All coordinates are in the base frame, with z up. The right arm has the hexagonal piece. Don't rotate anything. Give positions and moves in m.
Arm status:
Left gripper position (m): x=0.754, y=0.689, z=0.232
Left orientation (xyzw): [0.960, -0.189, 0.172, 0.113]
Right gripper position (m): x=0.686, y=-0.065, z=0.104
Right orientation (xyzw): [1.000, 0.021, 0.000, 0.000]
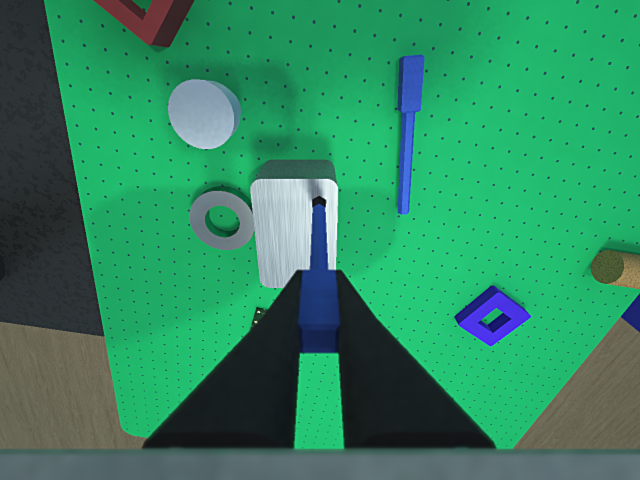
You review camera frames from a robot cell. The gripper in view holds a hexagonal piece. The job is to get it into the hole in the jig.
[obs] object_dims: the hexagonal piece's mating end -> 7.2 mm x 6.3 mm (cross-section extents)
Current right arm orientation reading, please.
[1.000, 0.021, 0.000, 0.000]
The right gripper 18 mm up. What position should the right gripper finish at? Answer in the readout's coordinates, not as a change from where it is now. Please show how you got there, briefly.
Now at x=0.686, y=-0.065, z=0.104
Move by x=0.000, y=0.000, z=0.018
x: 0.686 + 0.000 = 0.686
y: -0.065 + 0.000 = -0.065
z: 0.104 + 0.018 = 0.122
Answer: x=0.686, y=-0.065, z=0.122
